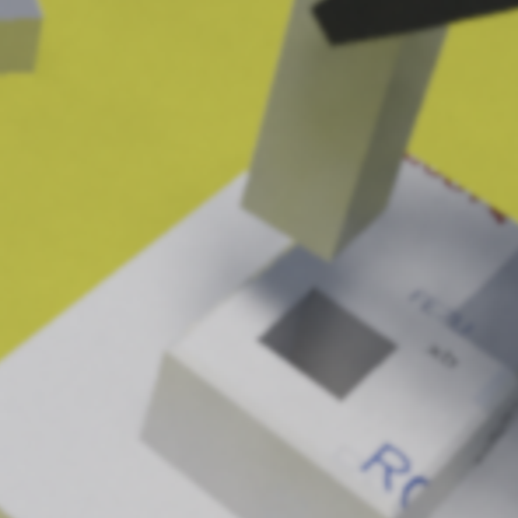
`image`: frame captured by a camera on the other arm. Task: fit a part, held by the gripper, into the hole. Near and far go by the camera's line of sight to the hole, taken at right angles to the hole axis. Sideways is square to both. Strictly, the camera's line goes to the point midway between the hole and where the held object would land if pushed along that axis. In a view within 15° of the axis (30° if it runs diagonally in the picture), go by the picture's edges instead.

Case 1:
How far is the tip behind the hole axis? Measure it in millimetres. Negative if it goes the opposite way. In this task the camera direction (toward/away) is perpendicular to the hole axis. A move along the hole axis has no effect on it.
4.4

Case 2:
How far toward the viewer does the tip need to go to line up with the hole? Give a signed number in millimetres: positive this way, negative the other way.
4.4

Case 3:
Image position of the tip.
(312, 208)

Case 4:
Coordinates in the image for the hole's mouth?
(327, 343)

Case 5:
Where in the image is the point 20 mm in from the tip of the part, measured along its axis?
(337, 129)

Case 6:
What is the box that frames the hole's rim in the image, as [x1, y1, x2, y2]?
[254, 286, 399, 403]

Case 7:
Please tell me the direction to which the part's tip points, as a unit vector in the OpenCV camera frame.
[-0.09, 0.74, 0.66]

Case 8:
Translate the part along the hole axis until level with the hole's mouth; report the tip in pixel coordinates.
(278, 307)
